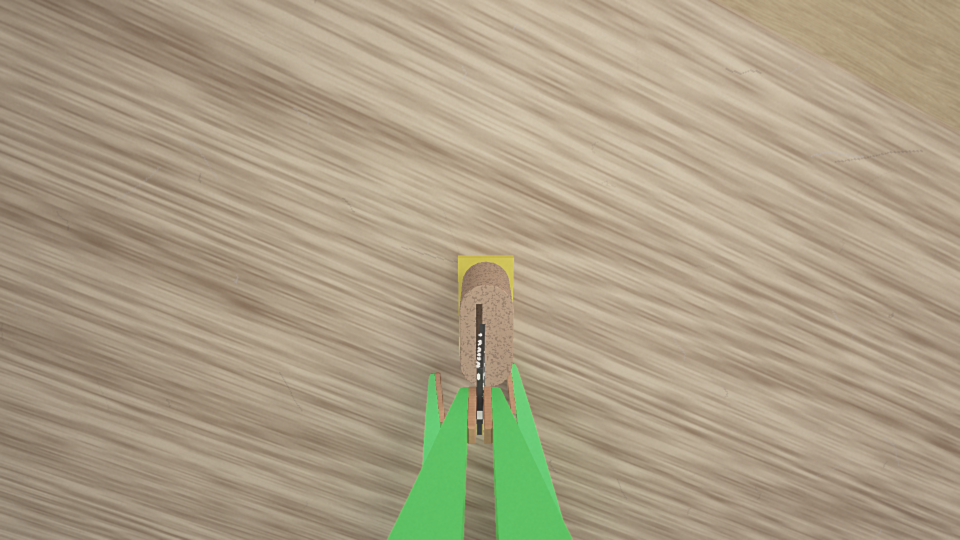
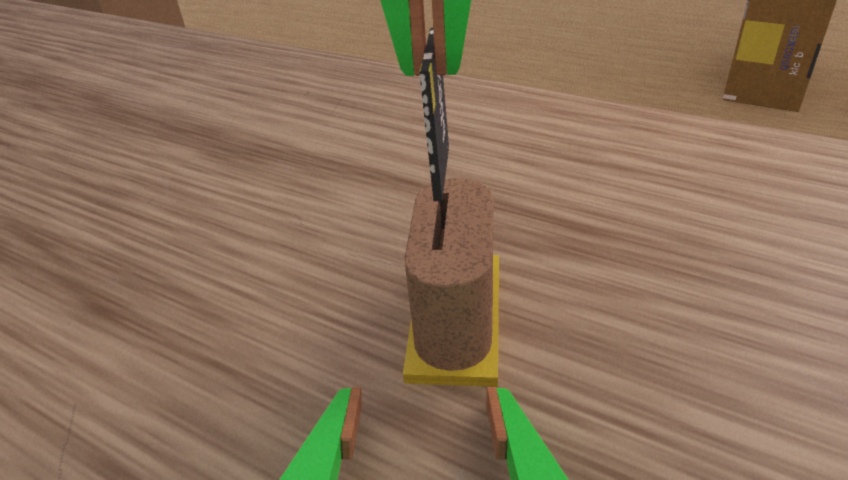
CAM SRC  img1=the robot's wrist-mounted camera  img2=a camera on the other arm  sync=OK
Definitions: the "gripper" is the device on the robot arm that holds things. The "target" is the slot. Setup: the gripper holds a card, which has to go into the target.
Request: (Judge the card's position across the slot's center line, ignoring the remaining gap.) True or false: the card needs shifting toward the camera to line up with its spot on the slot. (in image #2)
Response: False

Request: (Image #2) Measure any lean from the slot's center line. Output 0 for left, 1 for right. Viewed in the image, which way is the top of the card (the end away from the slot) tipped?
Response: 0

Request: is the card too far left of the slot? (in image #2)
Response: no

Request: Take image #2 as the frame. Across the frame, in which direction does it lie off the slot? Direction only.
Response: right

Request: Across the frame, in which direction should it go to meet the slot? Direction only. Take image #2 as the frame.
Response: left
